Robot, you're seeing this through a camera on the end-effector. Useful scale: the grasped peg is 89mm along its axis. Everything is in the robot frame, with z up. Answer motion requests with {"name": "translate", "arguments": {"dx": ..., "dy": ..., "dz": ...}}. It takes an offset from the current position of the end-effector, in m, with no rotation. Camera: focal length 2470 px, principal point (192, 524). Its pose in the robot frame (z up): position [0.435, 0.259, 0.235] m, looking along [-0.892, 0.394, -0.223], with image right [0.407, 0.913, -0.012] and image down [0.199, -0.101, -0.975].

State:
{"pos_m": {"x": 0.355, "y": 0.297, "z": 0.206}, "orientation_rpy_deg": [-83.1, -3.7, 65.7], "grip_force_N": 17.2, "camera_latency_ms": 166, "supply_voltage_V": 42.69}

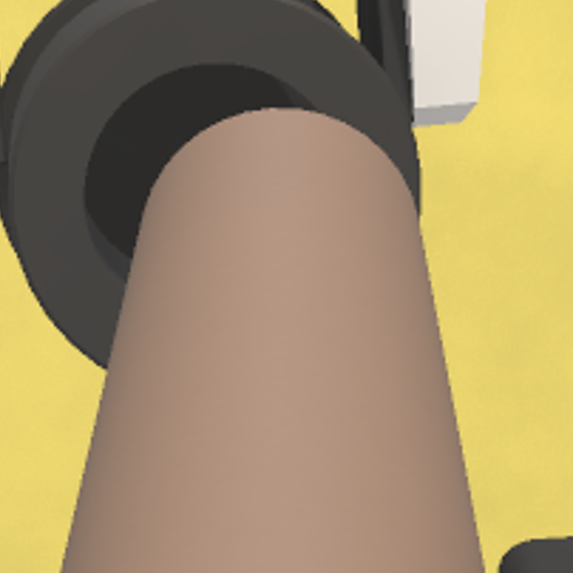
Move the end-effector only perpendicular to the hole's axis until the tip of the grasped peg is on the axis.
{"name": "translate", "arguments": {"dx": -0.001, "dy": -0.003, "dz": 0.001}}

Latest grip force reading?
17.2 N
